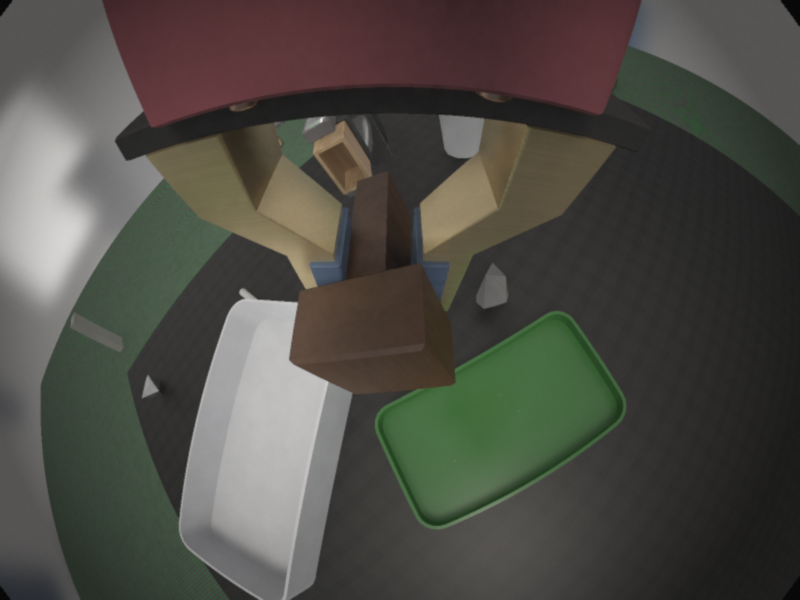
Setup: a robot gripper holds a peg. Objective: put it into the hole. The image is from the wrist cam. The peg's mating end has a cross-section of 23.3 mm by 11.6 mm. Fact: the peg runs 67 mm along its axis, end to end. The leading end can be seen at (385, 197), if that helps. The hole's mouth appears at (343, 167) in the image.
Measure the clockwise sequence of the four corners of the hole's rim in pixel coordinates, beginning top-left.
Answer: (318, 154), (342, 141), (367, 180), (345, 191)
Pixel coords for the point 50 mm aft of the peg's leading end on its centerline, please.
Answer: (381, 318)
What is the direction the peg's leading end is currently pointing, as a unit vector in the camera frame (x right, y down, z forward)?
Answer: [0.00, -0.87, 0.50]
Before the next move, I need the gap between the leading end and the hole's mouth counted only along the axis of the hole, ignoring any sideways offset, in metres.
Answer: 0.0286 m
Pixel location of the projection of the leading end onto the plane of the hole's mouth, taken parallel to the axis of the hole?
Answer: (378, 158)
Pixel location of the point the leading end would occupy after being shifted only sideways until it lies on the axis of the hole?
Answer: (344, 207)
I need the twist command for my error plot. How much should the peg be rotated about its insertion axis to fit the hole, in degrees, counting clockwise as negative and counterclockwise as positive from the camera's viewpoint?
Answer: 2°
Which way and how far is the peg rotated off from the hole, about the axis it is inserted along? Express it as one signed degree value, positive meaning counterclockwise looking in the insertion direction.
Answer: -2°
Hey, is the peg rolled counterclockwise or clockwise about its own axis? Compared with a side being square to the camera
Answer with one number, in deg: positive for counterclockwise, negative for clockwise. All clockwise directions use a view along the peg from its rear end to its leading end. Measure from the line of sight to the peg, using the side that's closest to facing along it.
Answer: 24
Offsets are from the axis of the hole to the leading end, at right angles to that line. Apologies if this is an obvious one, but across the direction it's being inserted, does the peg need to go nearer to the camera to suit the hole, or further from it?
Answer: further
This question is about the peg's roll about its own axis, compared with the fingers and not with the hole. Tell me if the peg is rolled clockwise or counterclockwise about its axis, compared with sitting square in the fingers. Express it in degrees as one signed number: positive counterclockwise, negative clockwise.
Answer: 21
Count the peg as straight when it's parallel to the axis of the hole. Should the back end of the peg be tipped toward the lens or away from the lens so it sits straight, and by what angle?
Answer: Toward the lens, 2°
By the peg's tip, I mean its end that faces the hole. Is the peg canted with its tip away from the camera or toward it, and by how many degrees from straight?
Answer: Tip toward the camera, 2°
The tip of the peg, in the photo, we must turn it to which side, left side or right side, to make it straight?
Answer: left
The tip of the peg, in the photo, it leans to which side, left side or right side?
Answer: right
